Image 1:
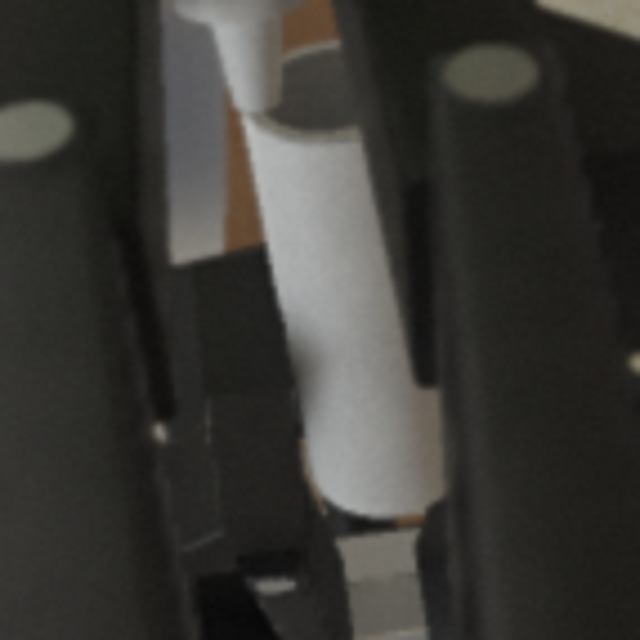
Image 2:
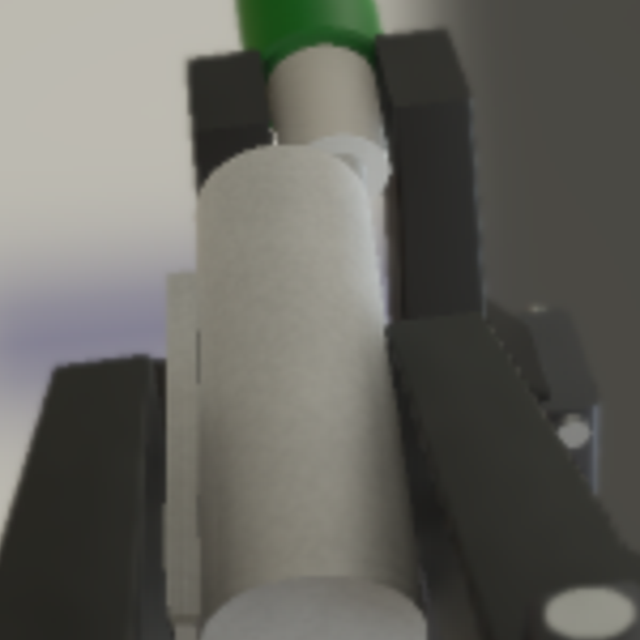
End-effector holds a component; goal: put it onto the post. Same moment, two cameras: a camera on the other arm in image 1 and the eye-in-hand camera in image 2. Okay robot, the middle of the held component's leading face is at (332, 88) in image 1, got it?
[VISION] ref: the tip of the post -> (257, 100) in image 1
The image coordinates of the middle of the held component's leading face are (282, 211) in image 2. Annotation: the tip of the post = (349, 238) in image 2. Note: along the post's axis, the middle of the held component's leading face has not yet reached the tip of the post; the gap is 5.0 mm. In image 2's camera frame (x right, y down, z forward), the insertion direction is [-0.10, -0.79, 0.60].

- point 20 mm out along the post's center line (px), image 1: (283, 303)
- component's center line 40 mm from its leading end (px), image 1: (382, 412)
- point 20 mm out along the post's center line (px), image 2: (378, 395)
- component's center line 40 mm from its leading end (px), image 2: (308, 562)
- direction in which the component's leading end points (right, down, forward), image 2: [-0.05, -0.75, 0.67]
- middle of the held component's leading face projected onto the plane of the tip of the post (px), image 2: (276, 175)
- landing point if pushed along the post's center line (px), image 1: (327, 36)
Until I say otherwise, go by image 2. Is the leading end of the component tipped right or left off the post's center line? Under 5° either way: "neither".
neither
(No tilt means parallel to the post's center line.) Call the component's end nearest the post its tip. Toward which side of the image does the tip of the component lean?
Right
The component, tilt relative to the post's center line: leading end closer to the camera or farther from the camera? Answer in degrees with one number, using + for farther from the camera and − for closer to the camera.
5
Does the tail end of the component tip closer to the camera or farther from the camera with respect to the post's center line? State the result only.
closer
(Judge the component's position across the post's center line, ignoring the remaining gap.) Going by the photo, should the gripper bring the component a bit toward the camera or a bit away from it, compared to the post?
A bit away from the camera, 10 mm.
